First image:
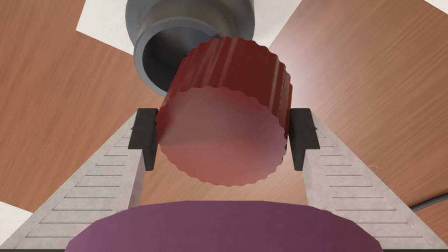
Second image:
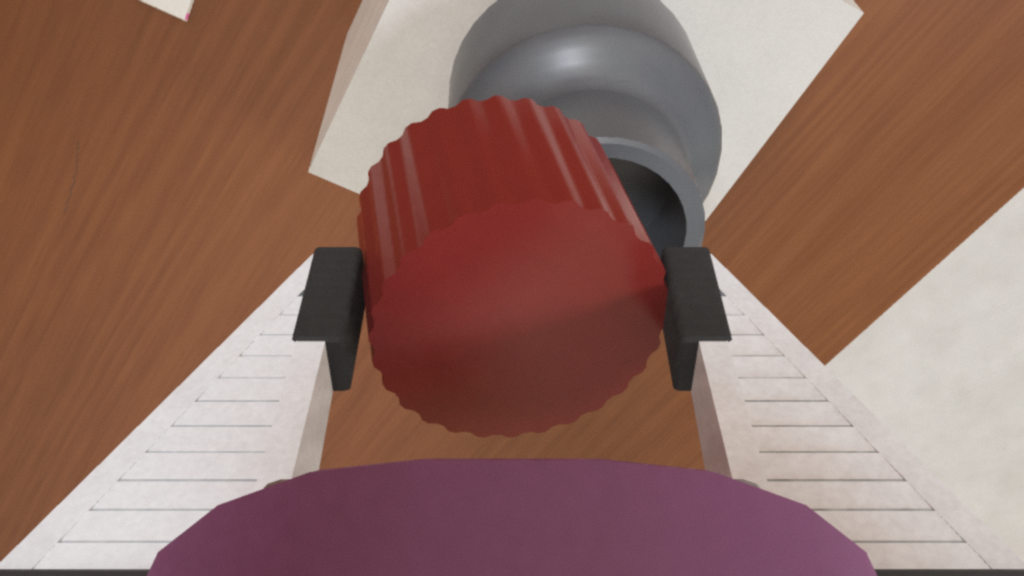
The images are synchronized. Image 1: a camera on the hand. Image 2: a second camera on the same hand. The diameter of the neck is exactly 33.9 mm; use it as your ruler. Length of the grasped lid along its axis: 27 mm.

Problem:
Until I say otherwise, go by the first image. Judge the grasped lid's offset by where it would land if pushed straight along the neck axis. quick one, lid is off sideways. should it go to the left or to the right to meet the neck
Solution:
to the left

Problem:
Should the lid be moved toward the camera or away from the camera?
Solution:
toward the camera

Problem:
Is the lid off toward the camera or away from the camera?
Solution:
away from the camera

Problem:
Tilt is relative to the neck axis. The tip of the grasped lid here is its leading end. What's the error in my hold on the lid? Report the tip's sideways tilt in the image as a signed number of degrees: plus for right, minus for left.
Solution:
9°

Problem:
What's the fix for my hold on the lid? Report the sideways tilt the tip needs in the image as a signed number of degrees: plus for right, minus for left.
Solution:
-9°
